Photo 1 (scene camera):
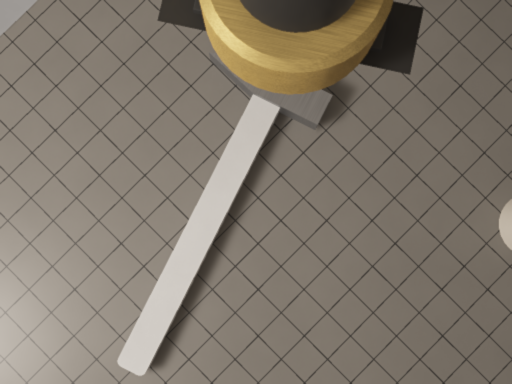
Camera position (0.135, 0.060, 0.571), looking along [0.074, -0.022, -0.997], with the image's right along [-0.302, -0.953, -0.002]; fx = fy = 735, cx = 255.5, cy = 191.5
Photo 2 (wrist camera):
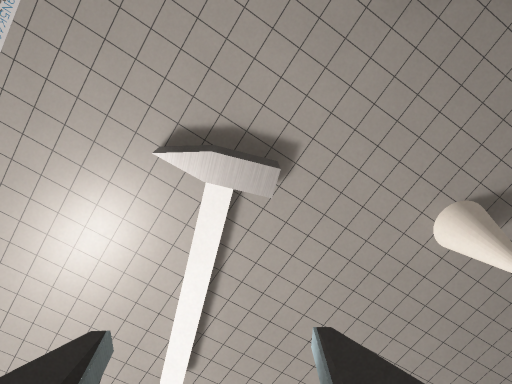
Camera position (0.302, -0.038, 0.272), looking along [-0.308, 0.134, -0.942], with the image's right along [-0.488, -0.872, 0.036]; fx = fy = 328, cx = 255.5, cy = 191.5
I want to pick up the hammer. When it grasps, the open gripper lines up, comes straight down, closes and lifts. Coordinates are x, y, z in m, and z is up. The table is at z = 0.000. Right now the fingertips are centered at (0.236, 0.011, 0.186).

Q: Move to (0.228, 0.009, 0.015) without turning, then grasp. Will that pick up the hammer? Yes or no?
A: Yes

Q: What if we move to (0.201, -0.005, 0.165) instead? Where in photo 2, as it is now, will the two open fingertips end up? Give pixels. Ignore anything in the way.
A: (216, 342) and (371, 339)

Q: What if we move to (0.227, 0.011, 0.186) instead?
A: (130, 359) and (323, 355)
